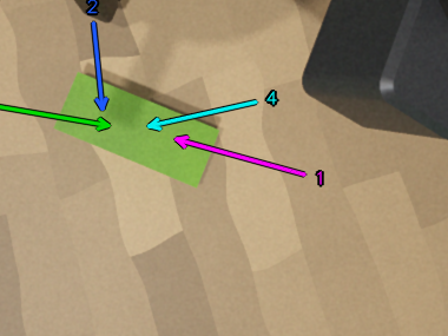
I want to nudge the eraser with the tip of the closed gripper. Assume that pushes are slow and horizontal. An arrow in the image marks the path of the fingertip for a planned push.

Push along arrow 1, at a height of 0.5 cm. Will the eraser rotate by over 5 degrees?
No.
